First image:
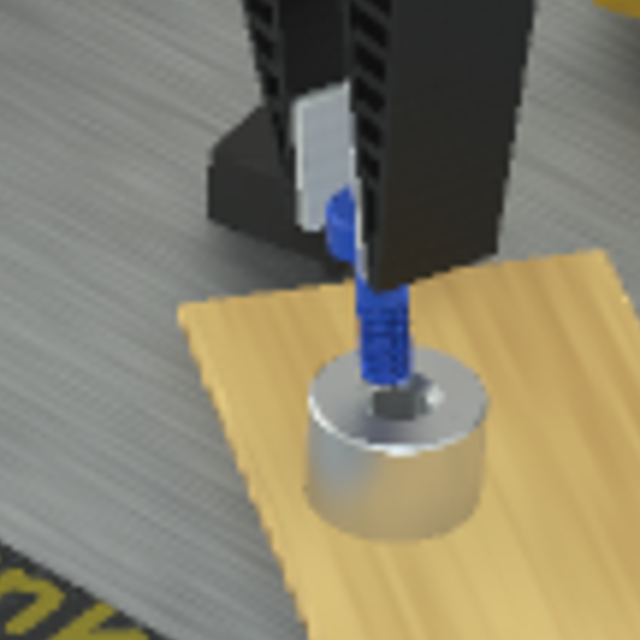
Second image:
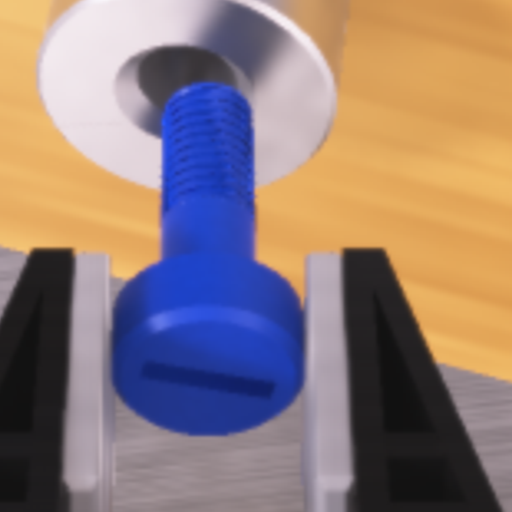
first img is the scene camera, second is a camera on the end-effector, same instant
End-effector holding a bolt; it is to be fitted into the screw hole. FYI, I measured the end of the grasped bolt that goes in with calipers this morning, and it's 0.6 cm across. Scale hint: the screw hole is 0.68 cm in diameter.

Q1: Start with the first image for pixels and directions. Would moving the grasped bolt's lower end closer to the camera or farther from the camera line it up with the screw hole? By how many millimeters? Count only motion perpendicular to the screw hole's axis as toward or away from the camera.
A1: Closer, 1.2 mm

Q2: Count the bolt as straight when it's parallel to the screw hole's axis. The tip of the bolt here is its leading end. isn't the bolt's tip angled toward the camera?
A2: yes

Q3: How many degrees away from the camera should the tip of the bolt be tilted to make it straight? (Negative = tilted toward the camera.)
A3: 5.1°

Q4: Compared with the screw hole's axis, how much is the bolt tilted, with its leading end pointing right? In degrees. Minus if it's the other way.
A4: 6.0

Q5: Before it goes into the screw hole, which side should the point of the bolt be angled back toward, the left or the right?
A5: It should be angled back toward the left.

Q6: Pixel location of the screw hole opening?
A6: [398, 395]

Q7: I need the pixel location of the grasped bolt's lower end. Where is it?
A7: [386, 373]

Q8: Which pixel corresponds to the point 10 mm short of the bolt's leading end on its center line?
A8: [382, 296]

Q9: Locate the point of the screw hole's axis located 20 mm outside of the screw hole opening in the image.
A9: [408, 248]

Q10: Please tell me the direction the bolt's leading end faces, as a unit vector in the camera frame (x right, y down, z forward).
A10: [0.12, 0.79, 0.60]

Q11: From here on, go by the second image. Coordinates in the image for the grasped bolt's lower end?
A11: [208, 113]

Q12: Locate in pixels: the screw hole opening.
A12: [184, 95]

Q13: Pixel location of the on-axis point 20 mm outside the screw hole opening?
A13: [137, 337]

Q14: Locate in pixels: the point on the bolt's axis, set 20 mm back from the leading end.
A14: [208, 353]

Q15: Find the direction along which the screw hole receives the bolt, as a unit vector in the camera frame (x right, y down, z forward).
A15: [0.13, -0.63, 0.77]

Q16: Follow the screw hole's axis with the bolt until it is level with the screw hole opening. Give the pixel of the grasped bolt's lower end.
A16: [211, 91]

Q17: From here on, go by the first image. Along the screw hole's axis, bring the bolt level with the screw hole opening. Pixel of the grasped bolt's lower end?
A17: [385, 387]

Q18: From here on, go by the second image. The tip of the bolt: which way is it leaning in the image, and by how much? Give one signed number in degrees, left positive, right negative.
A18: 7.1°

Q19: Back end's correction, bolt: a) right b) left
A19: b
